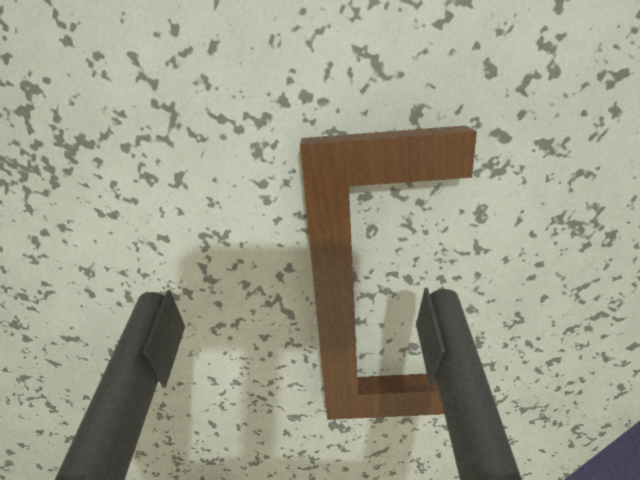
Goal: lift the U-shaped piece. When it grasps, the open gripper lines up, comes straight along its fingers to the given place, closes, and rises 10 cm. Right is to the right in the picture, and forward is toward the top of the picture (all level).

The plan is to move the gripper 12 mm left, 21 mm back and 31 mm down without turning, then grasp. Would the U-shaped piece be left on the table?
No.

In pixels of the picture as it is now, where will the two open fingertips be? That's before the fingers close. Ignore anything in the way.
(183, 305) and (372, 304)

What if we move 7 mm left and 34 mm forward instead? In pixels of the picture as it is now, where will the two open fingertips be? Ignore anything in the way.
(138, 222) and (408, 218)

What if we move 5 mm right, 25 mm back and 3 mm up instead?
(201, 367) and (427, 365)

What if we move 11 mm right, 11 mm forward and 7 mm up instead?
(200, 294) and (462, 291)

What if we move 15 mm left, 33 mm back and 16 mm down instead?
(168, 348) and (367, 346)
